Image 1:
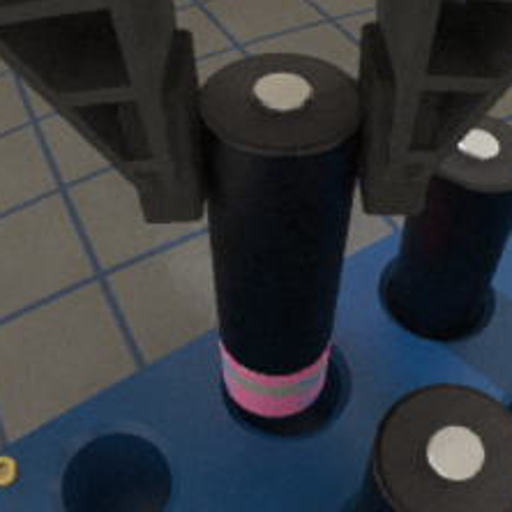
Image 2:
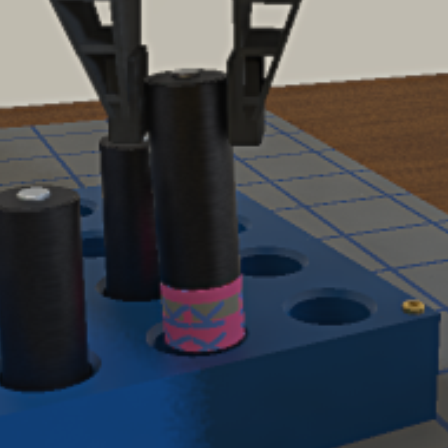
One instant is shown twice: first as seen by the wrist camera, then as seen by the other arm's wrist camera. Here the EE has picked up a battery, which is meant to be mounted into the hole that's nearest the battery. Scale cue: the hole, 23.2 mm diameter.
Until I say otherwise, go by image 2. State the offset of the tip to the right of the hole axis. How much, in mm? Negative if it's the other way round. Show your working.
Tip at (205, 335), hole at (197, 334)
Gap along the axis ≈ 0.6 mm
Pushed straight in, it lands at (205, 338)
Its miss has a component of 7.7 px right
Scale that way ≈ 3.79 px/mm
Offset = 7.7 / 3.79 = 2.0 mm
=> 2.0
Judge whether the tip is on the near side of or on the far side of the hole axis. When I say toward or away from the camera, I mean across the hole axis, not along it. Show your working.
Image 2: tip at (205, 335), hole at (197, 334)
Image 1: tip at (274, 371), hole at (286, 381)
Let g be the gap along the axis, d the offset away from image 2's camera, and s the offset to the right in image 2
s ≈ 2.0 mm
In image 2 it looks -0.4 mm out along the axis: 0.91 g + 0.41 d = -0.4
In image 1 it looks 2.1 mm out along the axis: 0.47 g - 0.88 d - 0.12 s = 2.1
Solving: g = 0.6 mm, d = -2.3 mm
=> Near side
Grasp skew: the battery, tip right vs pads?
Yes
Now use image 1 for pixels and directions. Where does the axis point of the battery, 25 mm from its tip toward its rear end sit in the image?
(276, 302)
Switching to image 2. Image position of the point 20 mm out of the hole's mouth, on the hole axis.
(195, 264)
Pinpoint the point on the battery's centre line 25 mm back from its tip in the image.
(198, 247)
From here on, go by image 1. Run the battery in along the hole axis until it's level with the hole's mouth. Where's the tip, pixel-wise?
(274, 372)
